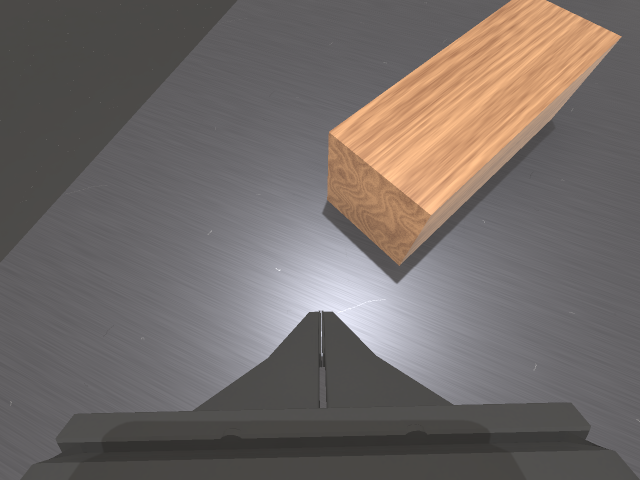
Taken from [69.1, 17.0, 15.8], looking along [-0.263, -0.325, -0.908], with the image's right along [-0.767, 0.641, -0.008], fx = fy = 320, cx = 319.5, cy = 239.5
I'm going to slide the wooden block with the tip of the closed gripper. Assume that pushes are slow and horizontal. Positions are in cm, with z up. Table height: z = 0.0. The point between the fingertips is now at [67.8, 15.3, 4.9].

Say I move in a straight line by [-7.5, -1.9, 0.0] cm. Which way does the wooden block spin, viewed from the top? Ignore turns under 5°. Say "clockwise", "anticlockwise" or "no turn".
no turn

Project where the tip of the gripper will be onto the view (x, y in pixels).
[428, 166]

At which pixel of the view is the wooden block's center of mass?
[464, 124]

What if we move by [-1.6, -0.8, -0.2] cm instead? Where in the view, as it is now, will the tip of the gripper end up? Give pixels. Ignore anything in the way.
[340, 271]

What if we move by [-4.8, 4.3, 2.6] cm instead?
[566, 306]
